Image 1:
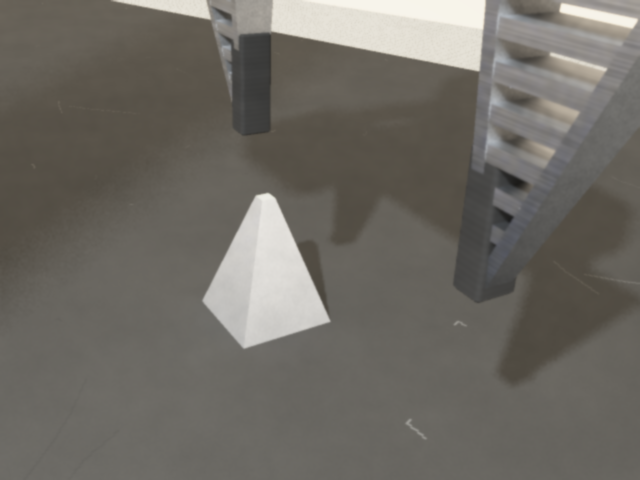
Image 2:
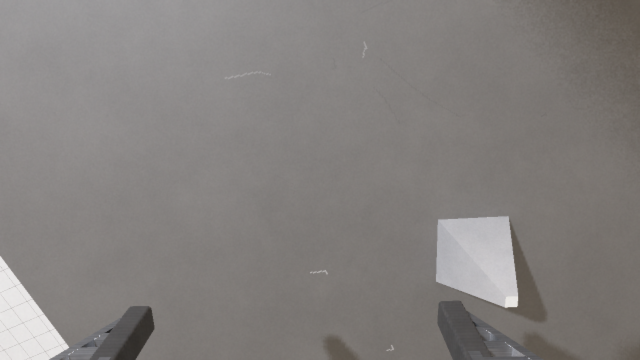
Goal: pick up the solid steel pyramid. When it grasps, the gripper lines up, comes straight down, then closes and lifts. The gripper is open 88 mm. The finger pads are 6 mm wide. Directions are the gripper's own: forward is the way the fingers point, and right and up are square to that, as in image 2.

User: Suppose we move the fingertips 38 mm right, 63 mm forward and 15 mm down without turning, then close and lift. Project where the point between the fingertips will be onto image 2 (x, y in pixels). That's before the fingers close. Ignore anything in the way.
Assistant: (386, 259)

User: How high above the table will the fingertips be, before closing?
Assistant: 24 mm

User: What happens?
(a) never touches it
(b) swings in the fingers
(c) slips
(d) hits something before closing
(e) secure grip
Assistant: d
